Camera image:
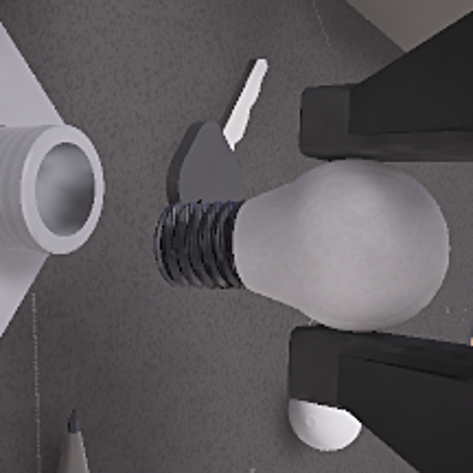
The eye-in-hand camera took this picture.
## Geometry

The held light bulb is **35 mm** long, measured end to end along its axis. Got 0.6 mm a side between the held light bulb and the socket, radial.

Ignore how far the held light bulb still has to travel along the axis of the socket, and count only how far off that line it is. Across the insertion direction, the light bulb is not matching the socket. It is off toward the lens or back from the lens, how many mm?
Back from the lens, 10 mm.
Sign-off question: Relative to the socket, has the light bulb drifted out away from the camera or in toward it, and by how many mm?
Out away from the camera, 10 mm
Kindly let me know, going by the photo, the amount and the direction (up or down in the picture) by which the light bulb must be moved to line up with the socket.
Up, 7 mm
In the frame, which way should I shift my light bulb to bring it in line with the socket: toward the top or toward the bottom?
top
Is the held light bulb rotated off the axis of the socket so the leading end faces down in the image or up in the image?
Down
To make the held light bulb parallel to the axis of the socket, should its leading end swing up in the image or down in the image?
Up
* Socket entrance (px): [66, 189]
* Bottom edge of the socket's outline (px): [63, 236]
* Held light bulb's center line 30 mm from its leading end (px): [396, 244]
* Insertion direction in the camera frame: [-0.78, 0.00, 0.63]
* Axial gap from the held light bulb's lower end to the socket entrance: 12 mm
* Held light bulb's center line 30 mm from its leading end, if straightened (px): [396, 262]
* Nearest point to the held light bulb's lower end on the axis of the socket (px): [137, 191]
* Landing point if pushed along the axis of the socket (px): [106, 239]
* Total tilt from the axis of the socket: 4.1°
